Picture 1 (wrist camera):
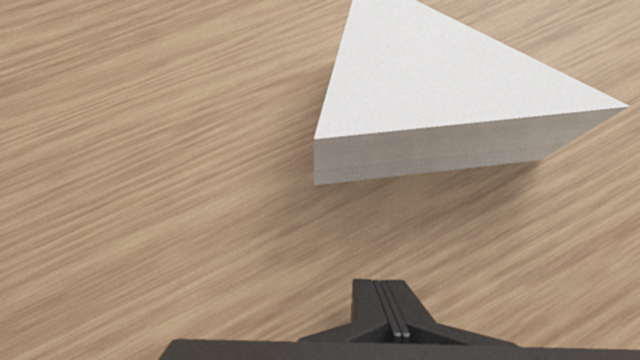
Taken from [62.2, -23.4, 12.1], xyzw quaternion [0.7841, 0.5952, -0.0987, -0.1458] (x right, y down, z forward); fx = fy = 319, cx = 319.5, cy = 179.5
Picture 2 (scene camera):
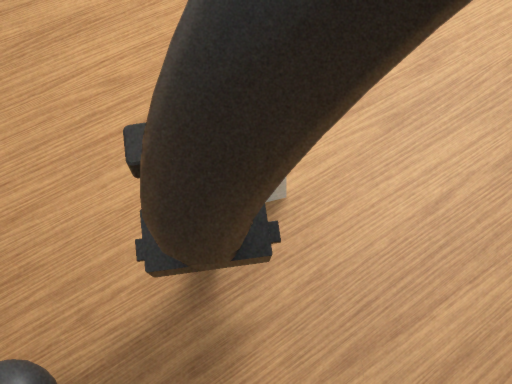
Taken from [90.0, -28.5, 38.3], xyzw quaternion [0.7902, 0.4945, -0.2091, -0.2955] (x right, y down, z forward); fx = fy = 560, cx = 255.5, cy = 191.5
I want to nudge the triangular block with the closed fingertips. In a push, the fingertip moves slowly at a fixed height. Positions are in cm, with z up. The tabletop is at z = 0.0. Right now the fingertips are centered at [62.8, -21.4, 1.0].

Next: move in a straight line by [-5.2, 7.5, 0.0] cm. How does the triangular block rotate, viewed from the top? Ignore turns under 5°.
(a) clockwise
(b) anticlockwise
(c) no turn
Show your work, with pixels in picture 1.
The push goes from [377, 299] to [508, 113].
In picture 1, it goes mostly up.
The center of mass is at [413, 102]. Projected to the push's height, it's at [406, 117].
The push's line passes right of the center of mass.
Pushing up, right of the center of mass, turns it counterclockwise.
Answer: b

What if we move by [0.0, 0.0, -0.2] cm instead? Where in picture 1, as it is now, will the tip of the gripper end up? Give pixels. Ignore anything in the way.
[376, 299]
